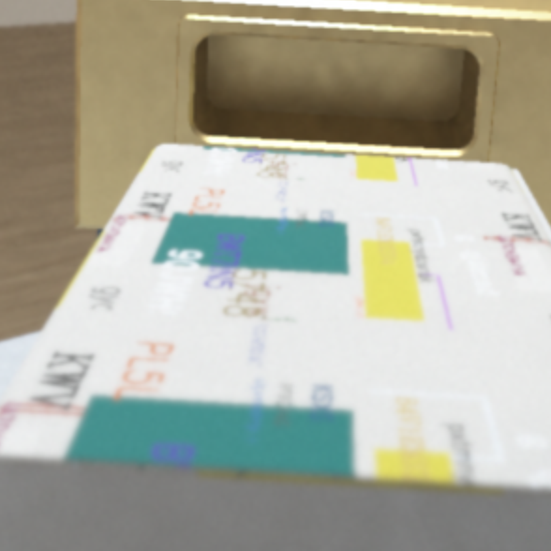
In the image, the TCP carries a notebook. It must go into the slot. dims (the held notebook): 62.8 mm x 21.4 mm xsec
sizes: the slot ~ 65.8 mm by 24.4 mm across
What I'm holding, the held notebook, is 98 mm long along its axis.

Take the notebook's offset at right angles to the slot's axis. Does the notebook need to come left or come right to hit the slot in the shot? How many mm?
Right, 1.3 mm
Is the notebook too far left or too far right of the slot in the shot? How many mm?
Left, 1.3 mm
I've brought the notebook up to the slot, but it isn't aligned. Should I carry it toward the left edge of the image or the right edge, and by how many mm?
The right edge, 1.3 mm
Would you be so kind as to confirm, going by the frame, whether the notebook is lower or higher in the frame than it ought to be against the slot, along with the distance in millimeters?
Lower, 6.3 mm
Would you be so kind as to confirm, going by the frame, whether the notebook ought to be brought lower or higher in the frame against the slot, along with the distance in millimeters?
Higher, 6.3 mm
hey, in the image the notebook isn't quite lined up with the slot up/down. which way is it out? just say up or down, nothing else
down
